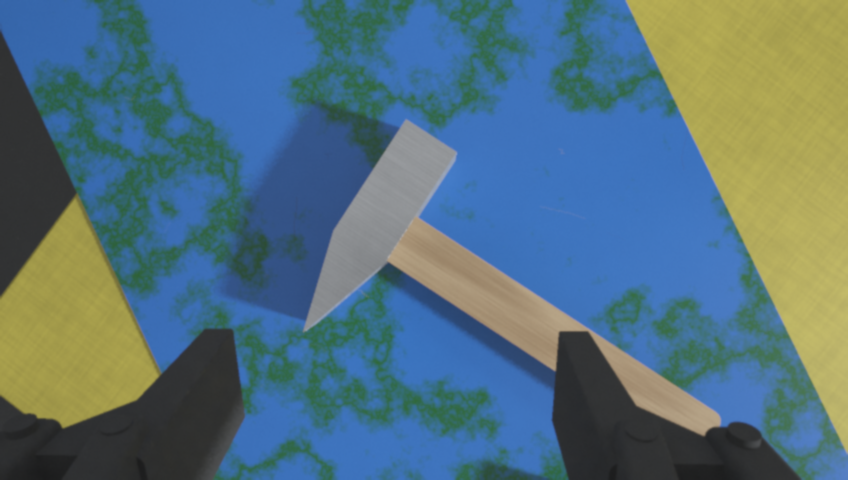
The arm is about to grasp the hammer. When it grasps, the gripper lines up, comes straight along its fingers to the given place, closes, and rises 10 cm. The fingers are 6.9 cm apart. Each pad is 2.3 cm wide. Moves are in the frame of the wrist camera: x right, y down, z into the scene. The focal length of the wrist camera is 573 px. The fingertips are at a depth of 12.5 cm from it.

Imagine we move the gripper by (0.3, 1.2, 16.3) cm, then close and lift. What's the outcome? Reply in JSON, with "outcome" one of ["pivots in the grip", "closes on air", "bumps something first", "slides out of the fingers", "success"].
{"outcome": "bumps something first"}

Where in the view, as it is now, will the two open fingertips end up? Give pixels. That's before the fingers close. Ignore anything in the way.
(348, 322) and (485, 323)

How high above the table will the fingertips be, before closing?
-1.4 cm

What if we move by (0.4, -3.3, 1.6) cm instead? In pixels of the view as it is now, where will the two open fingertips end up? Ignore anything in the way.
(277, 225) and (557, 226)

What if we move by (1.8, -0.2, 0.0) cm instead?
(319, 367) and (636, 370)

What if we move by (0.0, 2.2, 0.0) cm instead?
(239, 472) and (554, 477)

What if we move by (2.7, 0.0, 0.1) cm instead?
(363, 373) and (678, 376)

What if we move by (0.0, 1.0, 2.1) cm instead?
(265, 393) and (536, 396)

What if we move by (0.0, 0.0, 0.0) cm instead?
(238, 374) and (554, 377)

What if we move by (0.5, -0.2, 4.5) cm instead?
(304, 331) and (536, 332)
